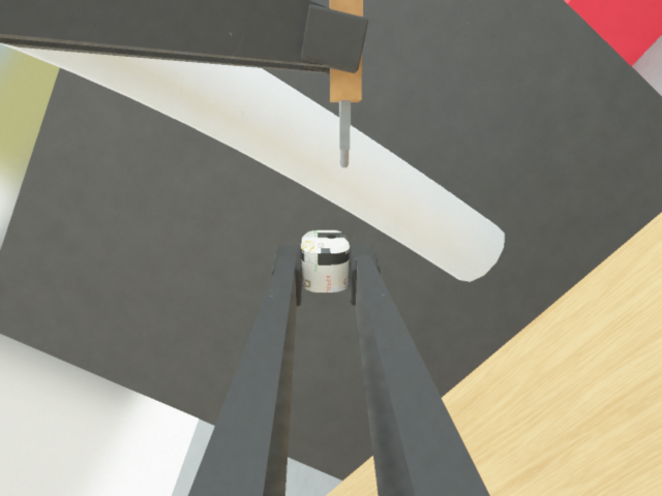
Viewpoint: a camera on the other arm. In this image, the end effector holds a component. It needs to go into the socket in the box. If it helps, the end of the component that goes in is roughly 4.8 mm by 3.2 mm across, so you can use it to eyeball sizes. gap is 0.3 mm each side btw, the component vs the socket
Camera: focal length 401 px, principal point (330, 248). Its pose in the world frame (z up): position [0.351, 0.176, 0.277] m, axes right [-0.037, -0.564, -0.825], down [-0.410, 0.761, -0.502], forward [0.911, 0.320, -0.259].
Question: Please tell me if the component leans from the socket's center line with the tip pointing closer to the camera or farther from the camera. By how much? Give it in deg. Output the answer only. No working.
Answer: 2 deg closer
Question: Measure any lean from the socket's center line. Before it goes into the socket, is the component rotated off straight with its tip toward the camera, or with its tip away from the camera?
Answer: It's rotated with its tip toward the camera.
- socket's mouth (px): (331, 236)
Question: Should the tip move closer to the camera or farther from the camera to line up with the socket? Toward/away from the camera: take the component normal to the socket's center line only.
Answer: closer
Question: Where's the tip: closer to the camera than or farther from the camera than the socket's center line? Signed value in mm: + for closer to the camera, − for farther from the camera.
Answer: -7
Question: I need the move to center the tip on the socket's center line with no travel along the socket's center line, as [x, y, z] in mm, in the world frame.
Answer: [-7.1, 2.2, 4.6]
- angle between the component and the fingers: 78 deg
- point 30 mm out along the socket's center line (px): (331, 154)
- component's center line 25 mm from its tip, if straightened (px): (345, 95)
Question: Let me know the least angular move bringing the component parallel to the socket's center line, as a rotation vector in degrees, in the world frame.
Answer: [0, -1, -2]
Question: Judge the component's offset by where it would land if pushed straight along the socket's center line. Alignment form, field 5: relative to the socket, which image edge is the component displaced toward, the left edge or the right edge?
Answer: Right edge
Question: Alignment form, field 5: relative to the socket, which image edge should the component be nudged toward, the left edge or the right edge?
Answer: Left edge
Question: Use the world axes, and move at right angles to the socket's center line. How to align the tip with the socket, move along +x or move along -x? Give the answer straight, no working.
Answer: -x
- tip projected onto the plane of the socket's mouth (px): (343, 231)
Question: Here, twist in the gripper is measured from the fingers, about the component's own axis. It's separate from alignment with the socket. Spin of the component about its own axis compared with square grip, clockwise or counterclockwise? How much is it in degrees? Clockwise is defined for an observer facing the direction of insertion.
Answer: Can't tell exactly from this view: somewhere between 30 deg clockwise and 7 deg counterclockwise. I'd look again from closer, or from another side.
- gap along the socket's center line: 25 mm
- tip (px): (344, 167)
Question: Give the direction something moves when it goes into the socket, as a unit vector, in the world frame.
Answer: [-0.10, 0.82, -0.56]
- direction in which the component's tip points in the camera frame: [0.00, 0.96, 0.28]
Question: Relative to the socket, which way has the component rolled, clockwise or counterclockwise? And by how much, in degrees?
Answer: Can't tell exactly from this view: probably between 16 deg clockwise and 22 deg counterclockwise. I'd look again from closer, or from another side.
